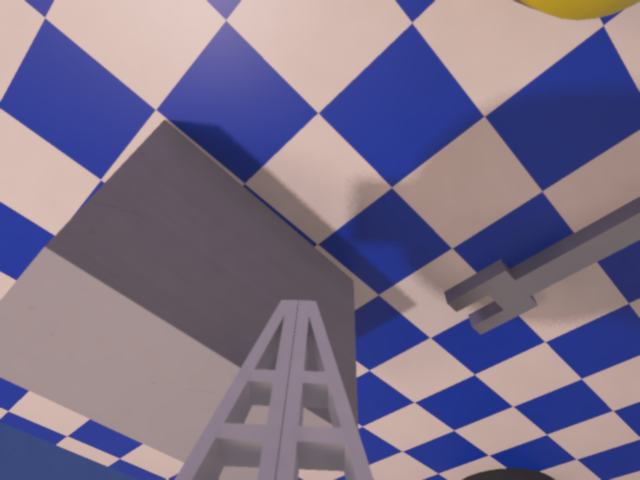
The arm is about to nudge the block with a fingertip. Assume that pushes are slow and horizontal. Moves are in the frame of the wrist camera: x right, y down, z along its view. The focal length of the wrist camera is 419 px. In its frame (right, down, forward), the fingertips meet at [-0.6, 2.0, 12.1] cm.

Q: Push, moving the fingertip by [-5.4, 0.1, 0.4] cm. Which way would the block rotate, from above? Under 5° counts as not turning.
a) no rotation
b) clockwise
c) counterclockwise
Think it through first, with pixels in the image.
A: The push goes from [299, 308] to [120, 310].
In the image, it goes mostly left.
The center of mass is at [204, 308]. Projected to the push's height, it's at [176, 385].
The push's line passes above the center of mass.
Pushing left, above the center of mass, turns it counterclockwise.
Answer: c

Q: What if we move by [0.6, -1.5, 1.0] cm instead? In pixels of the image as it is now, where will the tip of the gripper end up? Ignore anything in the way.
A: [318, 254]

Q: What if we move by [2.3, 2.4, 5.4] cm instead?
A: [361, 344]
